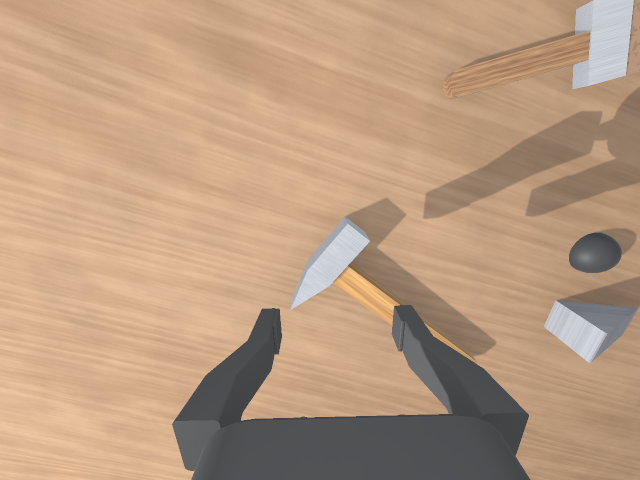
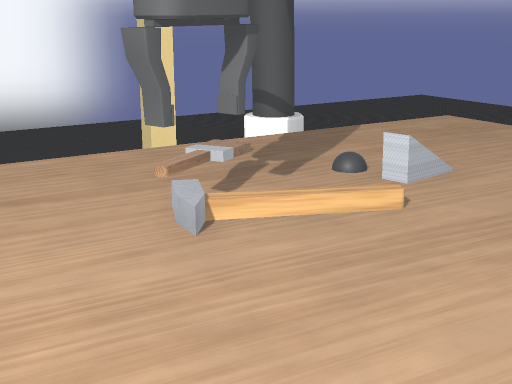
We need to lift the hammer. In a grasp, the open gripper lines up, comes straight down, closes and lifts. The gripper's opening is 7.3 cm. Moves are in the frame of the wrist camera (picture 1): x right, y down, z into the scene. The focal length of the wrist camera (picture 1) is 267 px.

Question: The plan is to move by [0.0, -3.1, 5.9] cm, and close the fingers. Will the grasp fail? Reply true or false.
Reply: false
